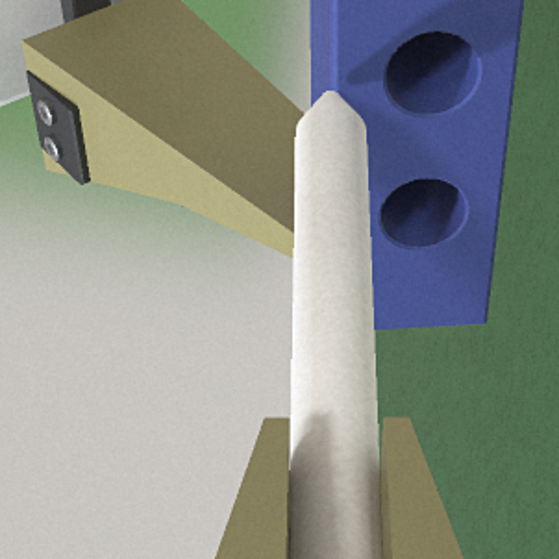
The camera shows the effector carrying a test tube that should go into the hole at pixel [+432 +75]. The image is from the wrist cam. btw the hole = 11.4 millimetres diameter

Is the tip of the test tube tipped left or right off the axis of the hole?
right
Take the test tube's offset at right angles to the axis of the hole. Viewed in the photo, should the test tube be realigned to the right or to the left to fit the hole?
Right
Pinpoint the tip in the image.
x=330, y=97
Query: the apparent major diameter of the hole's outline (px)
95 px
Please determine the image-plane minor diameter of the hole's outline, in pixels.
80 px
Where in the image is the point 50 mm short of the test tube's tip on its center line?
x=334, y=392
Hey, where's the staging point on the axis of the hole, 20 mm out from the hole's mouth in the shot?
x=454, y=174
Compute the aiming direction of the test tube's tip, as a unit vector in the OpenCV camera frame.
[0.02, -0.76, 0.64]
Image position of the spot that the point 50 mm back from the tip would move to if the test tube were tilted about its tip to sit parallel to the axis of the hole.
x=370, y=388
